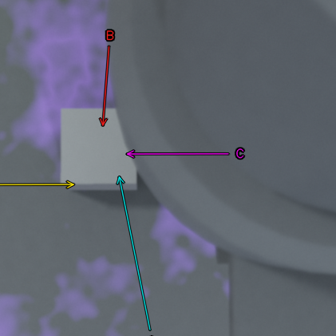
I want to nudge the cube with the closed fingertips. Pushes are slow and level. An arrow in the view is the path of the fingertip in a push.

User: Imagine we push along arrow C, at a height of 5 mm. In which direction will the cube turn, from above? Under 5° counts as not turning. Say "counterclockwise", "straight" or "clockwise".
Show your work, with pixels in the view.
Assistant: The push goes from (228, 153) to (127, 153).
In the view, it goes mostly left.
The center of mass is at (101, 151).
The push's line passes through the center of mass.
Pushing left, through the center of mass, slides it with almost no turn.
Answer: straight
